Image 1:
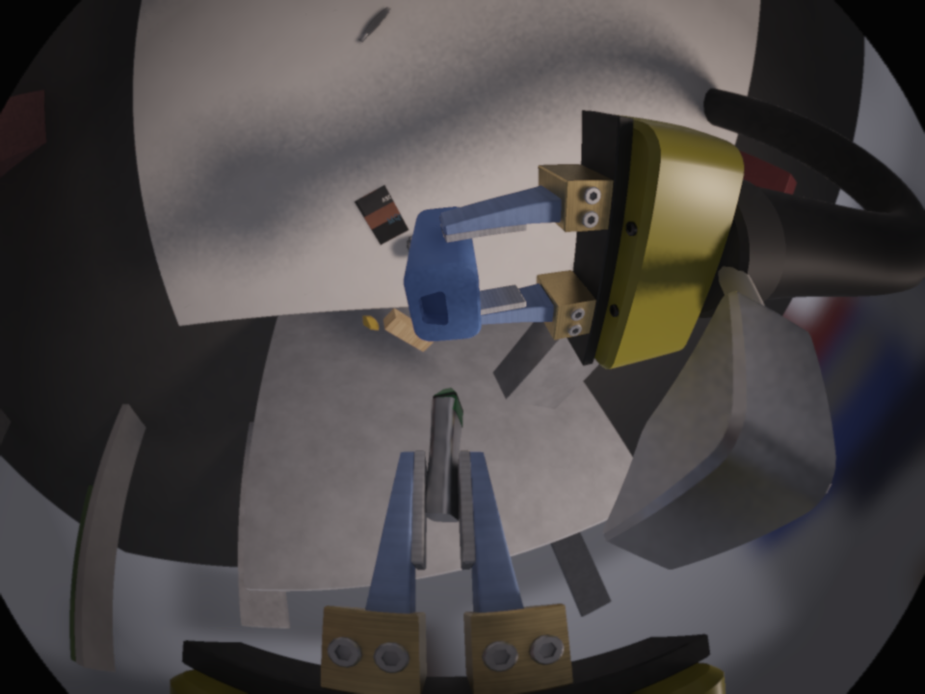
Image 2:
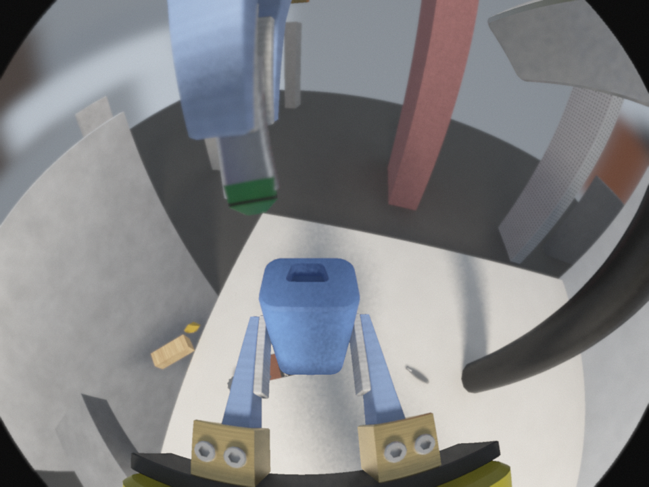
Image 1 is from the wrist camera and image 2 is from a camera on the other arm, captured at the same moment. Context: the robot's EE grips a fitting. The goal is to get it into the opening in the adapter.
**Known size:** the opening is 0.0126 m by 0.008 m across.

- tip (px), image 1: (448, 392)
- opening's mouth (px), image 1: (433, 309)
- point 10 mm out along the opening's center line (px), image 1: (432, 331)
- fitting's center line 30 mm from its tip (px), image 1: (441, 501)
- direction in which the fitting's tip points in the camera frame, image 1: [0.04, -0.78, 0.62]
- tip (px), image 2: (257, 211)
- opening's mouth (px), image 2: (307, 272)
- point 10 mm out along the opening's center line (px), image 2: (307, 245)
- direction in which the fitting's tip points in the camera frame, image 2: [0.08, 0.83, 0.54]
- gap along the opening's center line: 22 mm
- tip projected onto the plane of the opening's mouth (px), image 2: (268, 279)
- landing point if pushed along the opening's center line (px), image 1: (447, 337)

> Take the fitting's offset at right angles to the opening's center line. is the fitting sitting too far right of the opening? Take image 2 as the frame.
no

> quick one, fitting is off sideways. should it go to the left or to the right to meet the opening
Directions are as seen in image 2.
to the right

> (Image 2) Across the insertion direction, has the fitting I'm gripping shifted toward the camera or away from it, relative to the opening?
It has shifted toward the camera.

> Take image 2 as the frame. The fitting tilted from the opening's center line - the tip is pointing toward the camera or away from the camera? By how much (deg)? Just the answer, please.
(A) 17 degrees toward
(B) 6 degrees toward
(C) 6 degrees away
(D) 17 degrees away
B

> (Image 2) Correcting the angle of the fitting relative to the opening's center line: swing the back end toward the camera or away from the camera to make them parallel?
toward

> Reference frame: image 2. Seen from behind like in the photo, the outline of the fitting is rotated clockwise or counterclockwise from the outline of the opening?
counterclockwise

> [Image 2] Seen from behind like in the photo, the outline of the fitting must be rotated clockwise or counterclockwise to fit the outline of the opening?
clockwise

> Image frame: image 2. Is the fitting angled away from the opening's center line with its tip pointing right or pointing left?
right
